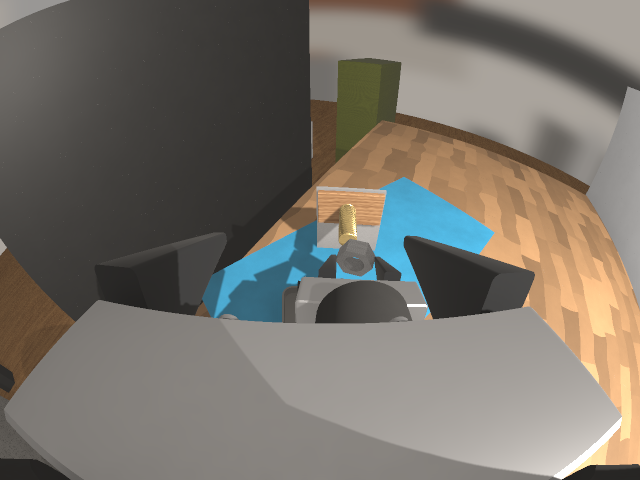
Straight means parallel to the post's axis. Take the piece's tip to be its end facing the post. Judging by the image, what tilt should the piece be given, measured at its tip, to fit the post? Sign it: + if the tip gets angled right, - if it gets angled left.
-14°
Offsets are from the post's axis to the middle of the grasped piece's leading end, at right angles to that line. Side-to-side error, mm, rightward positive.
11.9 mm
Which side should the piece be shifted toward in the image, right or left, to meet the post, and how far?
Left, 11.9 mm
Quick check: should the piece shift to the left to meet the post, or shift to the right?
It should shift to the left.
